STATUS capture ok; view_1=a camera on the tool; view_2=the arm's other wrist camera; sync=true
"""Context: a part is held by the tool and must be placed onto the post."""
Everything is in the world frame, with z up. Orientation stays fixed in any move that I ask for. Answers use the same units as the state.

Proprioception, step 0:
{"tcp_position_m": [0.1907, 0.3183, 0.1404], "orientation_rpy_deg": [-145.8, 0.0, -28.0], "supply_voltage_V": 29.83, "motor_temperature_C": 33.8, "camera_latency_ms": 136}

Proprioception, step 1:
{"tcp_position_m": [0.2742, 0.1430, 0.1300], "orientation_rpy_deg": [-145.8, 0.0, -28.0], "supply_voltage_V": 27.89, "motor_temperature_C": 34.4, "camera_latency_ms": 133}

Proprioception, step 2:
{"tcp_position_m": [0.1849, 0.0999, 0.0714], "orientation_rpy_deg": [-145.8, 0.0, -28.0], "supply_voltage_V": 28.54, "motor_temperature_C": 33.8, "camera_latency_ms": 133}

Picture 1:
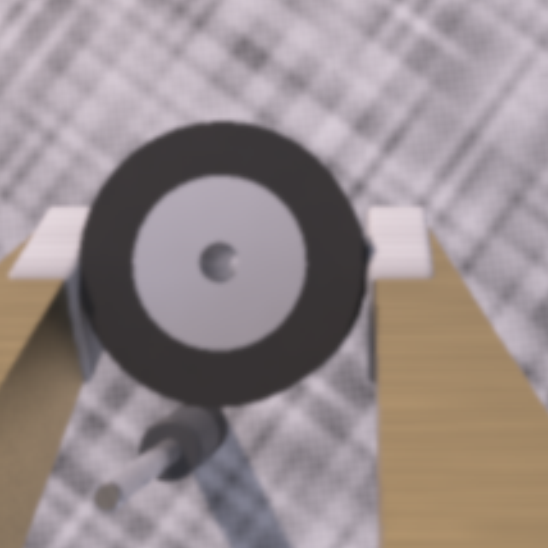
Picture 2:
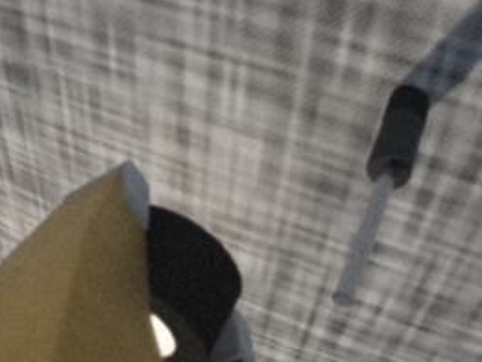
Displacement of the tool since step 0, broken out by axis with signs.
[-0.0058, -0.2184, -0.0690]

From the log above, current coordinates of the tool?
[0.1849, 0.0999, 0.0714]
